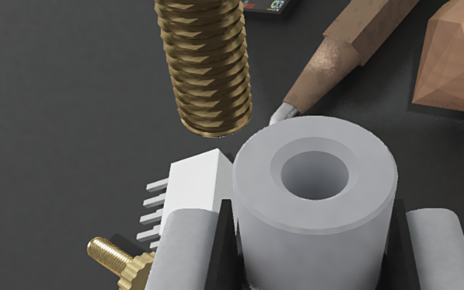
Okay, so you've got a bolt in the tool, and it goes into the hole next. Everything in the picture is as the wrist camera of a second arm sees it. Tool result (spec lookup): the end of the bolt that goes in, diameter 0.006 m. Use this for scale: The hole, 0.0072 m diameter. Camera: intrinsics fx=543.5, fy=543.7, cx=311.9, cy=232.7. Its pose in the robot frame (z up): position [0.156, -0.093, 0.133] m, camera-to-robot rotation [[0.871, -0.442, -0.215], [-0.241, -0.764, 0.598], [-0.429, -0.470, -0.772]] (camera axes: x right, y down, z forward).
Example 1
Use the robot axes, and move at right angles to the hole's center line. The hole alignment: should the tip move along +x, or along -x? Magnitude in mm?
+x, 8.2 mm
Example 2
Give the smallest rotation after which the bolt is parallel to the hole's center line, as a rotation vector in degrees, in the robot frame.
[0, 0, 0]
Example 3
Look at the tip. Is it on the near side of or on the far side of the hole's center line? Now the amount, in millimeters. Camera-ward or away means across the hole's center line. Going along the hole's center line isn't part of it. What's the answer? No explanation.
Near side, 4.1 mm
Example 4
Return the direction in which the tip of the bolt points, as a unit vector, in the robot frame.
[-0.45, 0.00, -0.89]
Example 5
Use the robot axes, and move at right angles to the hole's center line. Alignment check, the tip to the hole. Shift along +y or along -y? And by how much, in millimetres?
+y, 2.7 mm
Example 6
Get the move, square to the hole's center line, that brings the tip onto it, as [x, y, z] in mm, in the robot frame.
[8.2, 2.7, -4.2]
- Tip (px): [216, 115]
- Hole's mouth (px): [315, 167]
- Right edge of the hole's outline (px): [349, 165]
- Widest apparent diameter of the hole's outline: 69 px
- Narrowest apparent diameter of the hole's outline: 49 px
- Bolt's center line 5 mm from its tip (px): [208, 62]
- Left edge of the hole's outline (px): [280, 169]
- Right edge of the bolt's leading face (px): [252, 113]
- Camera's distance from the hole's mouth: 5.6 cm
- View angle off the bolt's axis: 51°
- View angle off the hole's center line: 45°
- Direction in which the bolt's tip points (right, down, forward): [-0.01, 0.62, 0.79]
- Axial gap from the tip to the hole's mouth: 10.7 mm
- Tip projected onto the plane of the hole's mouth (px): [230, 202]
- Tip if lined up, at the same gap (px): [317, 79]
